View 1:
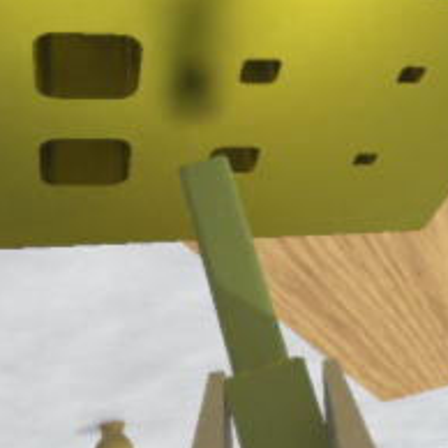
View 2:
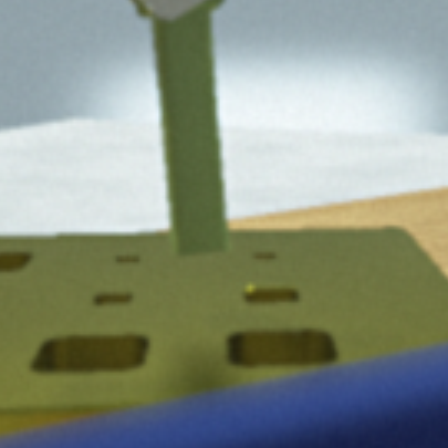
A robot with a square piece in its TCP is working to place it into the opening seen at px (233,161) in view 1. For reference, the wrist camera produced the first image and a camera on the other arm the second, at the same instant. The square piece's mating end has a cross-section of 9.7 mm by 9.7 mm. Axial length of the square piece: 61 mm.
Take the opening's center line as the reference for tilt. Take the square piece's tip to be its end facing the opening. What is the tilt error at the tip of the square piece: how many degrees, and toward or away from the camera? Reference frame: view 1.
2° away from the camera
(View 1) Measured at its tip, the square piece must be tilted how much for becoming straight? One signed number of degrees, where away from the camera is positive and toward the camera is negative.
-2°
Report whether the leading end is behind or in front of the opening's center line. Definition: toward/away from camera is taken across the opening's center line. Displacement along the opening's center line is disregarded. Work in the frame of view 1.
in front
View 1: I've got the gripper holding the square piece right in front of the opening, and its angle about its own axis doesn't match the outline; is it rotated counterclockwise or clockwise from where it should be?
It's rotated 14° counterclockwise from where it should be.
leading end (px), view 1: (204, 174)
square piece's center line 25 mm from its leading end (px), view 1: (237, 287)
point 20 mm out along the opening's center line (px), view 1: (245, 243)
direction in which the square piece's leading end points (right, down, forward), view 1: [-0.31, -0.82, 0.48]
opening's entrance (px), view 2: (271, 294)
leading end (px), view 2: (200, 250)
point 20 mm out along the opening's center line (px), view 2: (270, 193)
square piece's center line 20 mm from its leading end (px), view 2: (191, 140)
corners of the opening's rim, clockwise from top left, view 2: (244, 287), (296, 286), (300, 301), (245, 303)
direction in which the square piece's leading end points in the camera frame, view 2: [0.07, 0.99, 0.13]
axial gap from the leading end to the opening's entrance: 11 mm
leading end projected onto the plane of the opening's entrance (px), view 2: (202, 310)
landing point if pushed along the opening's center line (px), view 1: (198, 125)
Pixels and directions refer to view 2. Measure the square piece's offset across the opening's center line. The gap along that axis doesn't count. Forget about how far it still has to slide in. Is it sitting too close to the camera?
Yes
